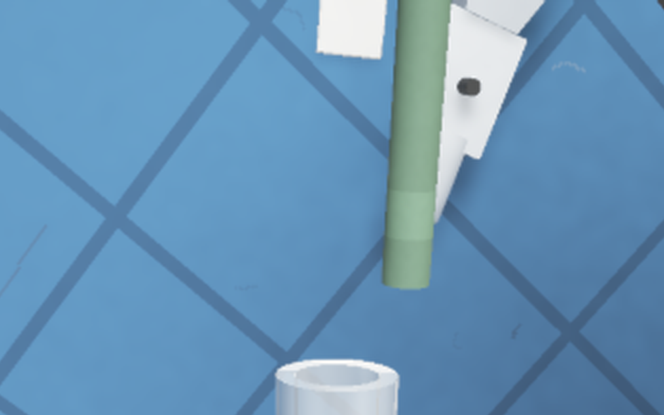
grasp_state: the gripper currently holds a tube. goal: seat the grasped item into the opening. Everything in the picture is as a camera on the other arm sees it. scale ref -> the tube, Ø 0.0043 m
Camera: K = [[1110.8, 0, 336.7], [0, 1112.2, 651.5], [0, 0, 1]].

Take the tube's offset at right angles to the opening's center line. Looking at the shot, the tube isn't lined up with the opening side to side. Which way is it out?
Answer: Right

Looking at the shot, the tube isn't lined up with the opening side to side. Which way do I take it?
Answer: Left

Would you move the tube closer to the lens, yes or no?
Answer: Yes

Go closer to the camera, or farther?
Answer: Closer.

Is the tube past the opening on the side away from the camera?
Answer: Yes
